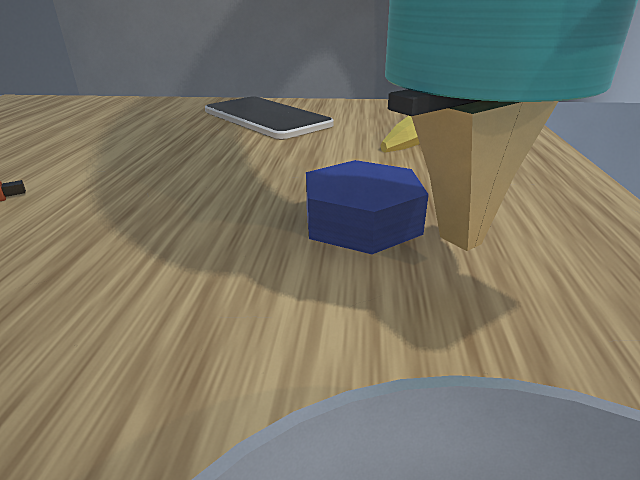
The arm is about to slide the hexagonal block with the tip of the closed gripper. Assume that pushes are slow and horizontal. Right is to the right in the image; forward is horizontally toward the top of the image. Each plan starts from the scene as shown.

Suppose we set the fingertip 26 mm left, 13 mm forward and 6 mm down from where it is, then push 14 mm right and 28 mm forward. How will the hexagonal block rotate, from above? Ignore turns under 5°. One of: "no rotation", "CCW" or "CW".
CCW

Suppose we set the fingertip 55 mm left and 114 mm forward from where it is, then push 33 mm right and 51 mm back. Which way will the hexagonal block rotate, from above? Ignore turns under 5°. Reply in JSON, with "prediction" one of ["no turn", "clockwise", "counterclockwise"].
{"prediction": "clockwise"}

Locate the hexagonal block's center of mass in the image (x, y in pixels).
(362, 202)

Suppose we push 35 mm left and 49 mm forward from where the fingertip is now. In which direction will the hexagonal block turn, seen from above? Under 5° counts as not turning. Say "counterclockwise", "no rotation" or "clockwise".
no rotation

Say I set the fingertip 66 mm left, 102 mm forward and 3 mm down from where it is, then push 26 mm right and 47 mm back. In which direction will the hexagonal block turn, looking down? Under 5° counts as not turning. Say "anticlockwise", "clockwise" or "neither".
neither

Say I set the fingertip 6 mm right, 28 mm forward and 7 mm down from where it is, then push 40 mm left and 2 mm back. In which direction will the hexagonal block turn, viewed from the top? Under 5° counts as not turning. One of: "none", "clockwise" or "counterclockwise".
clockwise

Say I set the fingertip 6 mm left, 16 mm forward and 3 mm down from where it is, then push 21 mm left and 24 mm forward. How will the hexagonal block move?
It slides along with almost no turn.

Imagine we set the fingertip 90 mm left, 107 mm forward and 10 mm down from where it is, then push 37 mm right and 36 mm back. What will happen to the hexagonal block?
It slides along with almost no turn.

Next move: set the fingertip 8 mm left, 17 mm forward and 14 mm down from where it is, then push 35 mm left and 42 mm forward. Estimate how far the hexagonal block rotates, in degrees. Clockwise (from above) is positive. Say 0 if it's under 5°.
0

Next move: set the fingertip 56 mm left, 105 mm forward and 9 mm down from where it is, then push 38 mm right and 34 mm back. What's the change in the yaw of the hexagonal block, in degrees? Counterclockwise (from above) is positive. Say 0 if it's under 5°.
-39
